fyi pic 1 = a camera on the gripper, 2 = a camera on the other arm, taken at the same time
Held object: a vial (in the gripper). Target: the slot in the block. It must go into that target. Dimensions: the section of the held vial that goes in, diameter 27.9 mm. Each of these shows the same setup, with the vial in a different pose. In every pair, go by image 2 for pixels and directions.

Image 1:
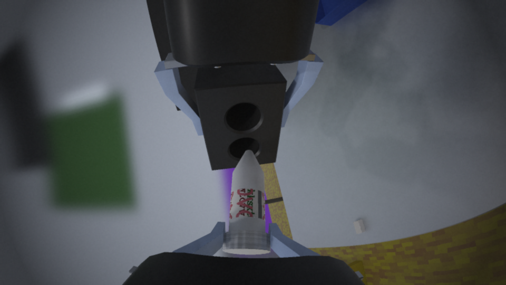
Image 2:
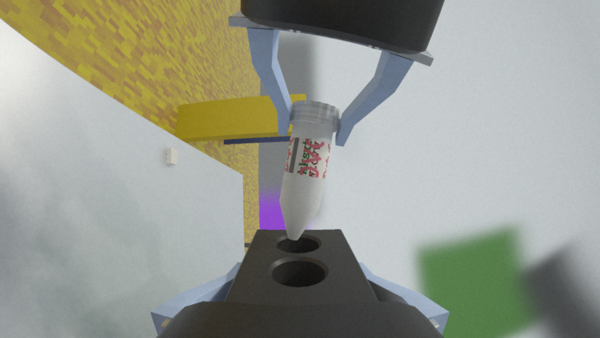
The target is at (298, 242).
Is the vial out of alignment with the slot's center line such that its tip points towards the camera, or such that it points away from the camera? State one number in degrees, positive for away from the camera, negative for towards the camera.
-5.0
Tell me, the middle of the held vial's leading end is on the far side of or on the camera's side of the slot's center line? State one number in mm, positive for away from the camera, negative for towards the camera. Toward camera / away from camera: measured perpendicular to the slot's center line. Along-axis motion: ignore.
0
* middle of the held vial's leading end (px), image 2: (293, 238)
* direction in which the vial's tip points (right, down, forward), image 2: [-0.18, 0.98, 0.01]

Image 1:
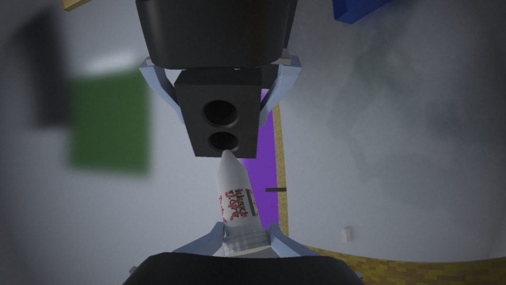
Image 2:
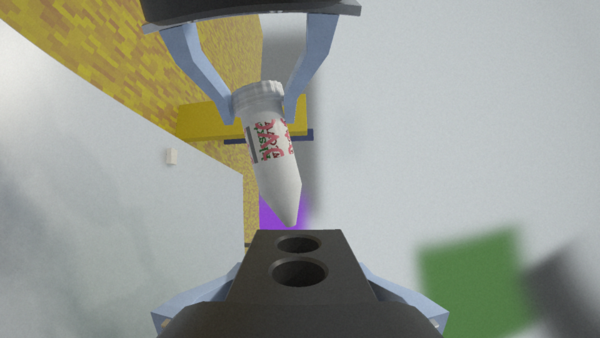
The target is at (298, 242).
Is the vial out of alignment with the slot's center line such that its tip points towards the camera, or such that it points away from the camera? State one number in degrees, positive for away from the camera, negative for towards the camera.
-2.1
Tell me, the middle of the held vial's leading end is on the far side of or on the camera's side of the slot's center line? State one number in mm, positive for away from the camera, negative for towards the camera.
-5
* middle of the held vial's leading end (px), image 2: (290, 225)
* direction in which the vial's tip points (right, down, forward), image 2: [0.25, 0.97, 0.06]

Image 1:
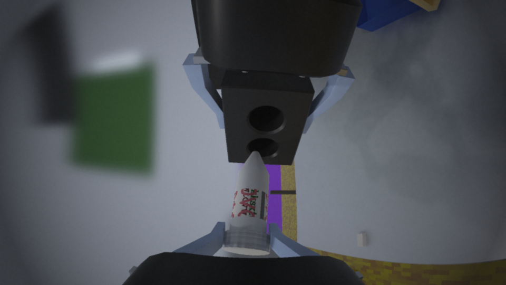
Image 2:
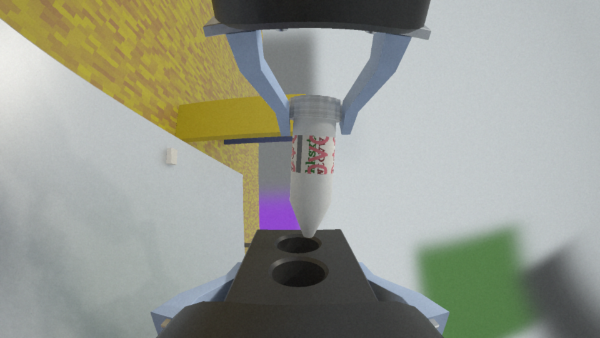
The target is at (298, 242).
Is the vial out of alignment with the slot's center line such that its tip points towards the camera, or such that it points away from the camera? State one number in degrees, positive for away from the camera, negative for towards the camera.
+0.6
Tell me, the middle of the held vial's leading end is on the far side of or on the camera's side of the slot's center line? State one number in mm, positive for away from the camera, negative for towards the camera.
0
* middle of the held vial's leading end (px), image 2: (308, 235)
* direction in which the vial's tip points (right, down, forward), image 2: [-0.05, 0.99, 0.11]

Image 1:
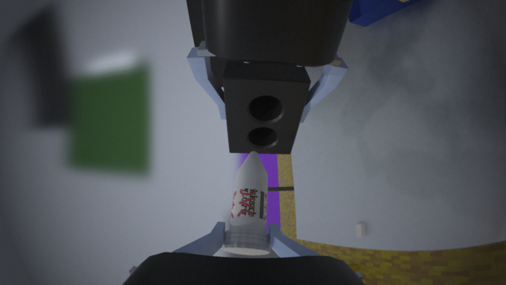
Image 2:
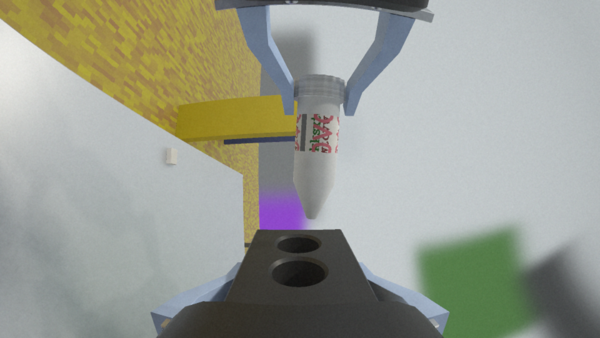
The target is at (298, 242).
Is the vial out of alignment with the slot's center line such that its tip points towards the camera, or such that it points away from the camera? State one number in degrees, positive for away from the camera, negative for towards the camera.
+1.5
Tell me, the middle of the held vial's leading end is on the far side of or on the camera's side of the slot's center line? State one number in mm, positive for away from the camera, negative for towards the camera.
+1
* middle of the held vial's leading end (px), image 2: (311, 217)
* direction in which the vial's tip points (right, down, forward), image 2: [-0.06, 0.99, 0.12]

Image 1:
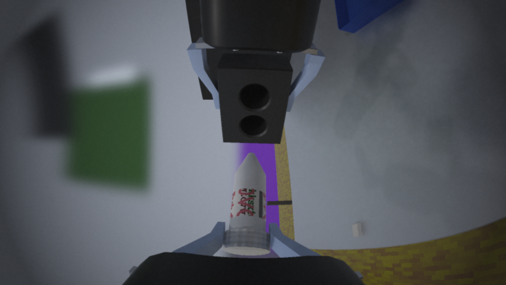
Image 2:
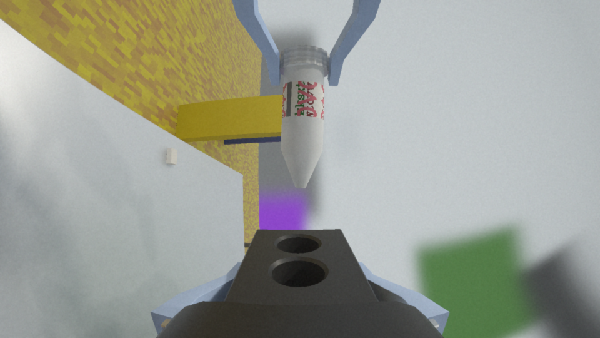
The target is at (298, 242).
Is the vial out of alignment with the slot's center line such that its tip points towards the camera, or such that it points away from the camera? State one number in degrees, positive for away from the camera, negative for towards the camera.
-1.4
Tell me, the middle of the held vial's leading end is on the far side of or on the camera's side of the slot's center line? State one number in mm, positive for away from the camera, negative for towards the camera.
+2
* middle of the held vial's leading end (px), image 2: (300, 187)
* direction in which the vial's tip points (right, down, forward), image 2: [-0.03, 1.00, 0.07]

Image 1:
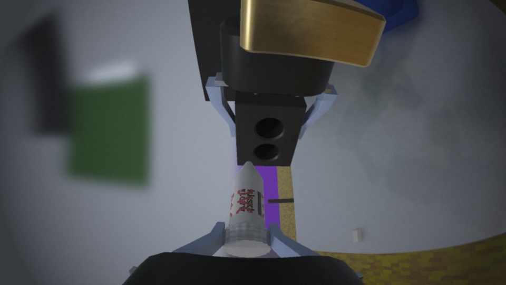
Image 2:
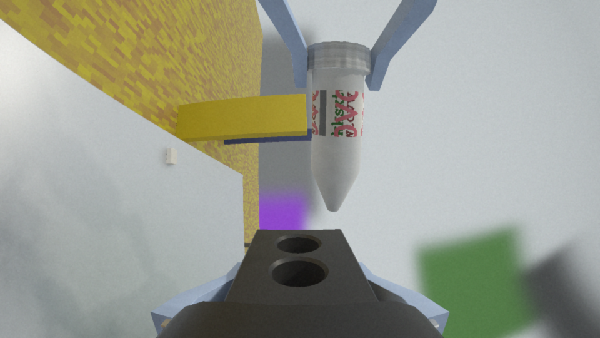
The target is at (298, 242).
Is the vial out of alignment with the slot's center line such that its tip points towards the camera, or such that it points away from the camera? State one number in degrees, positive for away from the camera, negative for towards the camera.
+10.3
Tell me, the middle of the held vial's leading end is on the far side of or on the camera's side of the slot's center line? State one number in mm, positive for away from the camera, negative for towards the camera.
-15
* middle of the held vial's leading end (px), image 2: (333, 209)
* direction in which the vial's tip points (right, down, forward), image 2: [-0.01, 0.96, 0.27]
